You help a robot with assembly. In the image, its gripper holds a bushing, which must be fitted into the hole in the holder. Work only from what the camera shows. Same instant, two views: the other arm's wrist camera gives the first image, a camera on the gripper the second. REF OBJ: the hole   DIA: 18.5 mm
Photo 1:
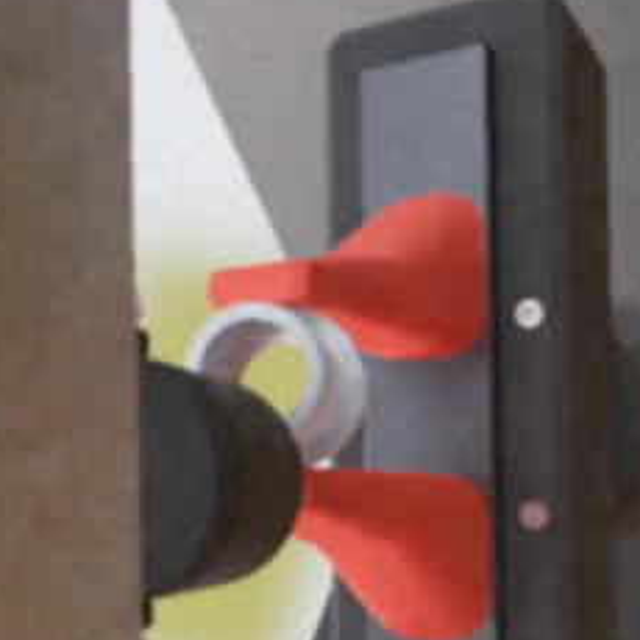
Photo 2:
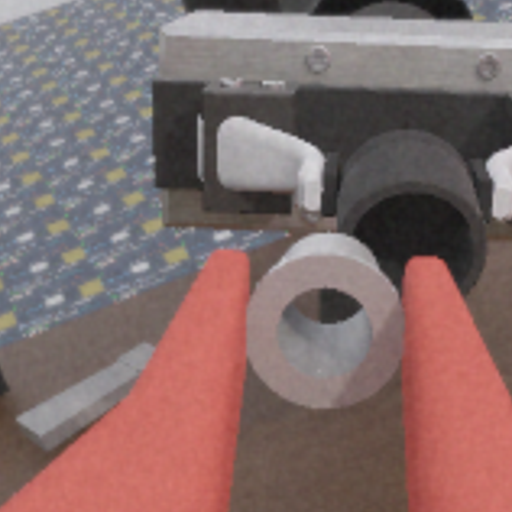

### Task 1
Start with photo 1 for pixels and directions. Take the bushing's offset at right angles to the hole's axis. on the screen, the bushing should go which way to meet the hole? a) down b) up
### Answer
a

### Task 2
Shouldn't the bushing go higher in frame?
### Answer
No

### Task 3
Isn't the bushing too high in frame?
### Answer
Yes

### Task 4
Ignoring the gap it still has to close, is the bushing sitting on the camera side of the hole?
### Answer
Yes

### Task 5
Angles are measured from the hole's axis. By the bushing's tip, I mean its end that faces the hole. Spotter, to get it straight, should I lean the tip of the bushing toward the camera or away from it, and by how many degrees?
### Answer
Away from the camera, 8°

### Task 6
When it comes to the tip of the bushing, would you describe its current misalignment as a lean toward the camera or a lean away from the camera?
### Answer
Toward
